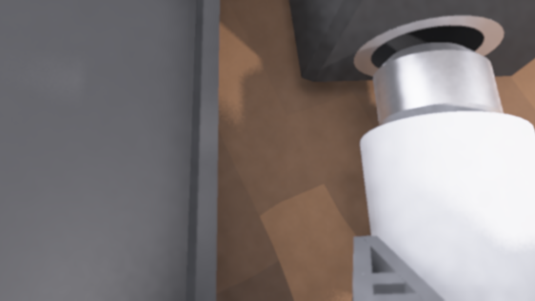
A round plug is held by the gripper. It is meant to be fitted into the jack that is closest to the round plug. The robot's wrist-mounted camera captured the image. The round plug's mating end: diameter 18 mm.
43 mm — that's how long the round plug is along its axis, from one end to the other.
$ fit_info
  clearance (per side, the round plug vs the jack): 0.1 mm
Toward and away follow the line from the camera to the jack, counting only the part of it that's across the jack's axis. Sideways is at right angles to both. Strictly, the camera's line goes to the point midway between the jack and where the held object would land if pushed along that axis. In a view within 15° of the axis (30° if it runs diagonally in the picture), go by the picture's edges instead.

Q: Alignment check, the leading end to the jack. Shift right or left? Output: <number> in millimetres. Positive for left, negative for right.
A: -0.2
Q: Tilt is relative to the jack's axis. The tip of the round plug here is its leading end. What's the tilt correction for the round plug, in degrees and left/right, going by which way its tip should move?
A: 4° left
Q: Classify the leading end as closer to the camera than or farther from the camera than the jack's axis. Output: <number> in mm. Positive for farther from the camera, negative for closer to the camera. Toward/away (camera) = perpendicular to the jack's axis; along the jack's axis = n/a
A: -1.4
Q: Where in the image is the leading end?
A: [427, 59]
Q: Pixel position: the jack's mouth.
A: [425, 50]
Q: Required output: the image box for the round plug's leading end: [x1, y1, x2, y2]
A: [387, 42, 468, 74]
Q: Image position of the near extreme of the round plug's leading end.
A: [422, 44]
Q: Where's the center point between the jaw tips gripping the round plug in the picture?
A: [461, 254]
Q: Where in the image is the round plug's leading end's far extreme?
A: [431, 73]
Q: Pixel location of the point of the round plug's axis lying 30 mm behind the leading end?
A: [462, 245]
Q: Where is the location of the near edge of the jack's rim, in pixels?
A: [419, 28]
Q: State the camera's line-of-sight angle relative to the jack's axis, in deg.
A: 67 degrees
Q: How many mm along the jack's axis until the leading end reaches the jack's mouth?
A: 2.3 mm
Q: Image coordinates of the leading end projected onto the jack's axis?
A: [429, 62]
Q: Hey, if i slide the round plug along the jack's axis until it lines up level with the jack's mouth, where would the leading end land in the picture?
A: [423, 47]
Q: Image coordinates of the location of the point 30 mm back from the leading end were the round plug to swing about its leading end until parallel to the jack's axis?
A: [478, 245]
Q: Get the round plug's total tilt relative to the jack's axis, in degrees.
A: 4 degrees
